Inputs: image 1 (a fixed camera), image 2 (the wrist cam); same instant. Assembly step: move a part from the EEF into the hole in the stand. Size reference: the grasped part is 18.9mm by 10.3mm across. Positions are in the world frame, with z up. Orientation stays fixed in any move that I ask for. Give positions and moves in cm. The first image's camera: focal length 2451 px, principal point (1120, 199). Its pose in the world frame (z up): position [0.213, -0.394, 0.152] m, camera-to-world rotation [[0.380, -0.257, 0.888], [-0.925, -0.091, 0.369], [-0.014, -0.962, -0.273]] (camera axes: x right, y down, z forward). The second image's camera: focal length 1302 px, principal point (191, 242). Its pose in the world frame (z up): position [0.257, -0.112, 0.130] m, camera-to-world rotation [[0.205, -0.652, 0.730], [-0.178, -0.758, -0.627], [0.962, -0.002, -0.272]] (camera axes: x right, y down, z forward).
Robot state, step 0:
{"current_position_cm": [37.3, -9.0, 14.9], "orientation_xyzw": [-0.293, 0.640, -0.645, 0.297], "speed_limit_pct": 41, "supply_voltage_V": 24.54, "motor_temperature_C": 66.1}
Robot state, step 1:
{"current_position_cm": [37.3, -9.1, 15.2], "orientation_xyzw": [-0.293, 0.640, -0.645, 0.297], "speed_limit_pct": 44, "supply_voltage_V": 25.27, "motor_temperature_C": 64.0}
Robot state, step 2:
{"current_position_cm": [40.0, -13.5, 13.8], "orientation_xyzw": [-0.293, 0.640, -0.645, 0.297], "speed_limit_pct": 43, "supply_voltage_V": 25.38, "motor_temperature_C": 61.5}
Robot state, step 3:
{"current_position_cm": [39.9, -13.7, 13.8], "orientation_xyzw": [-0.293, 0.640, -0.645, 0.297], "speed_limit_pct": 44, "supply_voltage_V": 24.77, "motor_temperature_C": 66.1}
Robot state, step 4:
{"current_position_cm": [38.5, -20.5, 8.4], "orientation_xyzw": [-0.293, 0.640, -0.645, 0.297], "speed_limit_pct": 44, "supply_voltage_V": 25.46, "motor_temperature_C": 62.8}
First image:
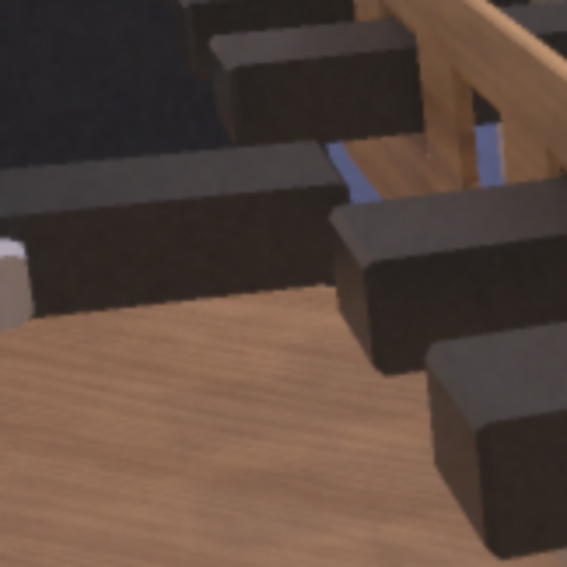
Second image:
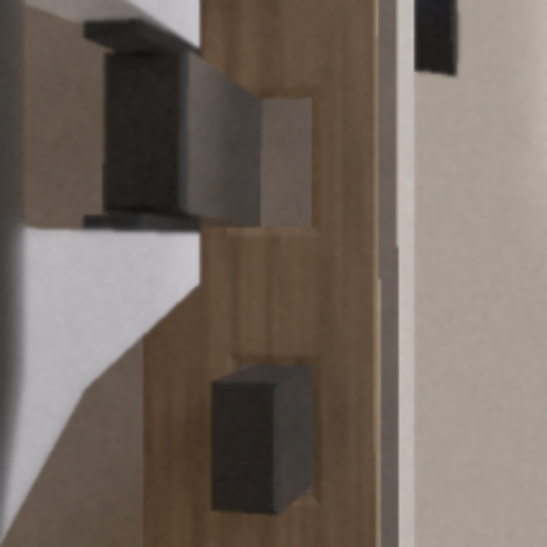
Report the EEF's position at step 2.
[40.0, -13.5, 13.8]
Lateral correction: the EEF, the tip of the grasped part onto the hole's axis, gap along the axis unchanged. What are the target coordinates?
[38.6, -20.4, 8.8]
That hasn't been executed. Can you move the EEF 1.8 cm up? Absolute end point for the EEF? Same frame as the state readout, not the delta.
[38.5, -20.5, 10.2]
